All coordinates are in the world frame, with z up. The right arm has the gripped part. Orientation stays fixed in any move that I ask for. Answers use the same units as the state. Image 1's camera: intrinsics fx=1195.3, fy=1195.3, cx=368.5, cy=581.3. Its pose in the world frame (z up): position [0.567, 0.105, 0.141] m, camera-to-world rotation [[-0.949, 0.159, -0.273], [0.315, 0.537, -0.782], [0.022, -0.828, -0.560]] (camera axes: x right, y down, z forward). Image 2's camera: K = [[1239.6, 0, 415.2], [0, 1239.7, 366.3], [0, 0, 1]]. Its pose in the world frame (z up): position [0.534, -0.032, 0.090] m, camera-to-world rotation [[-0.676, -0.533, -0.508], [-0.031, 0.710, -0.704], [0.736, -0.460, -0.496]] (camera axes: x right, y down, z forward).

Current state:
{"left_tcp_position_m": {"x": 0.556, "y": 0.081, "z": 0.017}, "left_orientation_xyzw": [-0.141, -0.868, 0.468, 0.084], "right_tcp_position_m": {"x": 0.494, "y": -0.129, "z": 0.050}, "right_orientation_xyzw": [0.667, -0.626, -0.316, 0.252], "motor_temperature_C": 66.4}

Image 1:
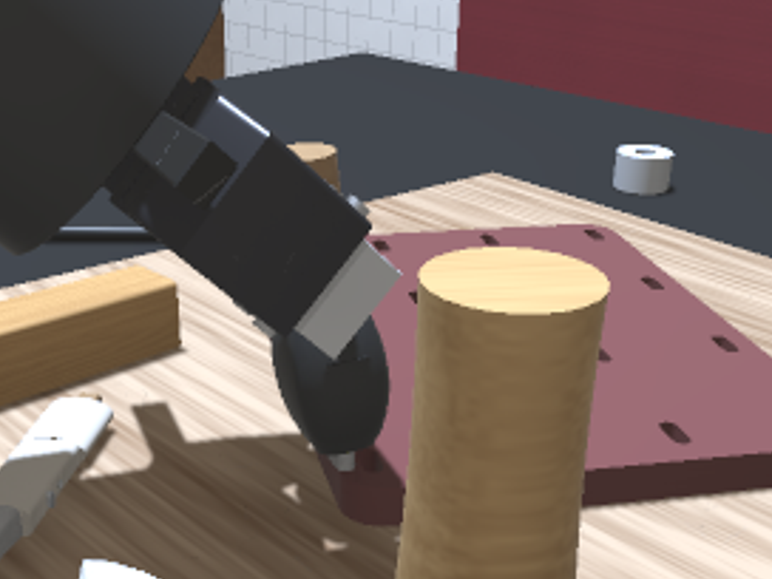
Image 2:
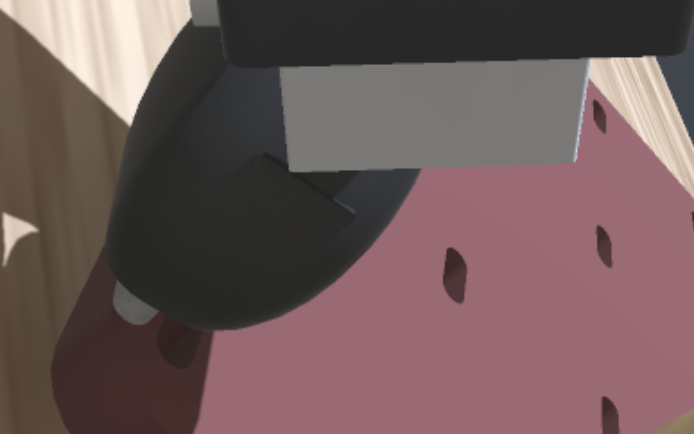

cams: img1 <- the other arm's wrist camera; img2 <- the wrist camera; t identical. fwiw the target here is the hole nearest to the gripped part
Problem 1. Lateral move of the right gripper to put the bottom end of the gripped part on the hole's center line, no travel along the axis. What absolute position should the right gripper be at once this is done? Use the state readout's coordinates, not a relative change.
{"x": 0.487, "y": -0.129, "z": 0.050}
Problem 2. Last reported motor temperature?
66.4 C
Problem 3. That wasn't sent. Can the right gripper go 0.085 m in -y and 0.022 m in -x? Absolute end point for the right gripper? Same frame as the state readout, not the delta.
{"x": 0.472, "y": -0.214, "z": 0.050}
